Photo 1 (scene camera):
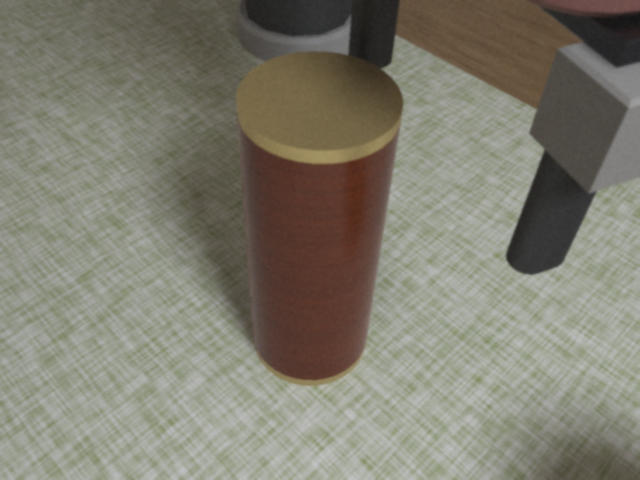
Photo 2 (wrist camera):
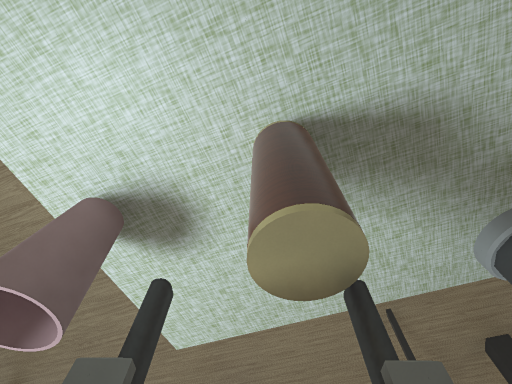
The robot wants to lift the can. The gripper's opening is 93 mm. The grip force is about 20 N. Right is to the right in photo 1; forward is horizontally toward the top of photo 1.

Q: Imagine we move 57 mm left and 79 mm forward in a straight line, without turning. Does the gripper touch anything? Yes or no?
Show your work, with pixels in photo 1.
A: Path of the gripper's tip: (439, 148) to (275, 19)
Height above the table: 119 mm to 119 mm
After 50 mm, a finger hits the can at (391, 153).
Answer: Yes
